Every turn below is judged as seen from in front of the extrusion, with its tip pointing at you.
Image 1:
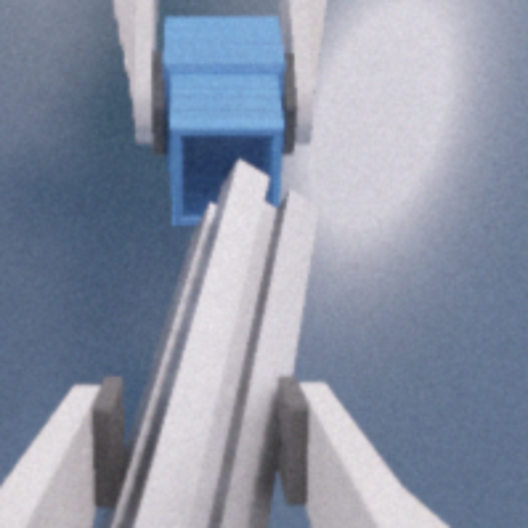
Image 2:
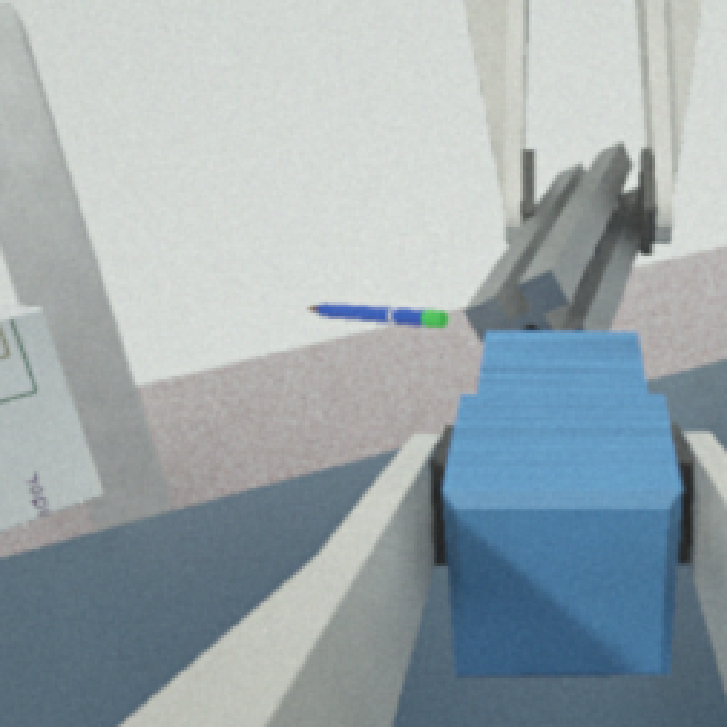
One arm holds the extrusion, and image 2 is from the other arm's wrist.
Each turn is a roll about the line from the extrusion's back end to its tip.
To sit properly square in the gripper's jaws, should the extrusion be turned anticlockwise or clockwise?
clockwise
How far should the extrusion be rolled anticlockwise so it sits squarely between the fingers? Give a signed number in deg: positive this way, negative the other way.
-29
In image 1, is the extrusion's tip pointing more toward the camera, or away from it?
away
